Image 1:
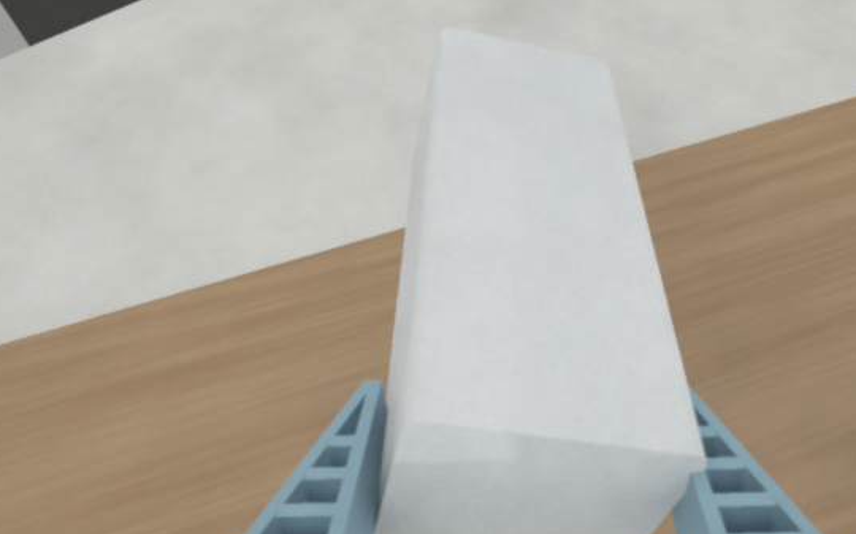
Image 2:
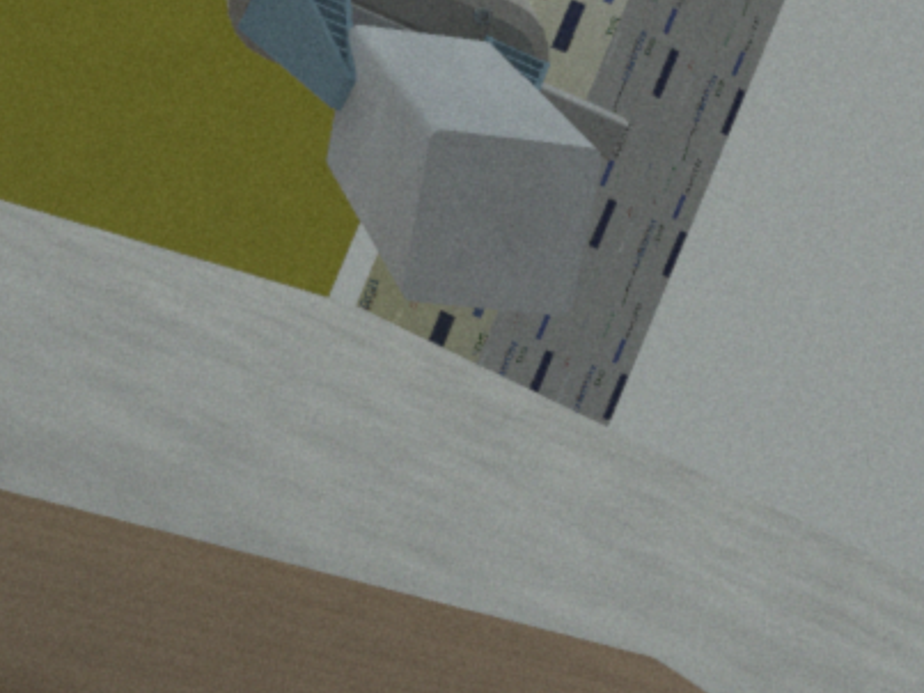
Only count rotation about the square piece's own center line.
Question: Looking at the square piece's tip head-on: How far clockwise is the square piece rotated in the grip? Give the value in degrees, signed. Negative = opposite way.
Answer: -15.9
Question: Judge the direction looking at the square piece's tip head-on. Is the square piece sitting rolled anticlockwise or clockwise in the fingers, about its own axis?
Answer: Anticlockwise
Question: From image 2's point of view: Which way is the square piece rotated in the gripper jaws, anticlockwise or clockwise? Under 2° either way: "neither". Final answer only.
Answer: Anticlockwise
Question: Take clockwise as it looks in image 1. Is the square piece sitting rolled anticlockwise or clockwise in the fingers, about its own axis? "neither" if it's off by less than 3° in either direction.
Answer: Clockwise
